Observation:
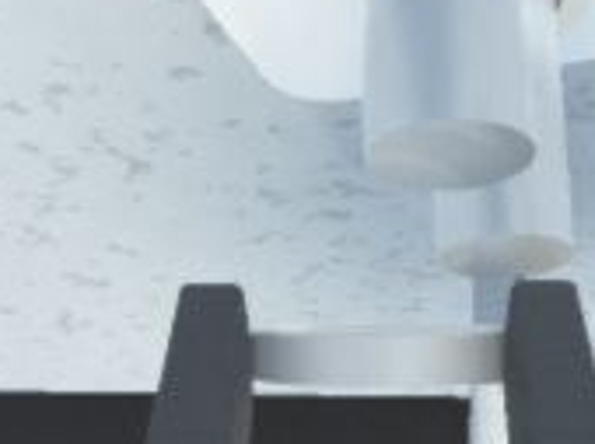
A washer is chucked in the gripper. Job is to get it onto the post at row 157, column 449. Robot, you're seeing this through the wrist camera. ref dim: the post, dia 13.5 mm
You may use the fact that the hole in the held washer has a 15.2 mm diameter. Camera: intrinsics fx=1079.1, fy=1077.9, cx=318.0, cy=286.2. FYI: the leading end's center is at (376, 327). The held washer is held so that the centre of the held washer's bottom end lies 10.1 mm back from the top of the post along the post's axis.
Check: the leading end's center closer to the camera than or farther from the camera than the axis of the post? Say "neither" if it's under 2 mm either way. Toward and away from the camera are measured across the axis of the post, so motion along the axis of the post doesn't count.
Farther
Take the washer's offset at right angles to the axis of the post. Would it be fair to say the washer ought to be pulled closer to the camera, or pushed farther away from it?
pulled
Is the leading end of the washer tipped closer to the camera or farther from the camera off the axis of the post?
Closer
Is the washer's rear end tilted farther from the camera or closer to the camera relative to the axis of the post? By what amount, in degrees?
Farther, 18°
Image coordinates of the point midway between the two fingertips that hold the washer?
(376, 325)
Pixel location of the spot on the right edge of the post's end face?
(535, 154)
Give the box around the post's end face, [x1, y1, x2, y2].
[364, 119, 536, 191]
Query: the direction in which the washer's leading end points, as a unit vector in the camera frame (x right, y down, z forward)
[-0.01, -1.00, 0.00]
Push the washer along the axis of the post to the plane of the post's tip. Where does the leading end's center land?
(374, 220)
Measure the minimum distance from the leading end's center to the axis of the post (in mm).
14.5 mm
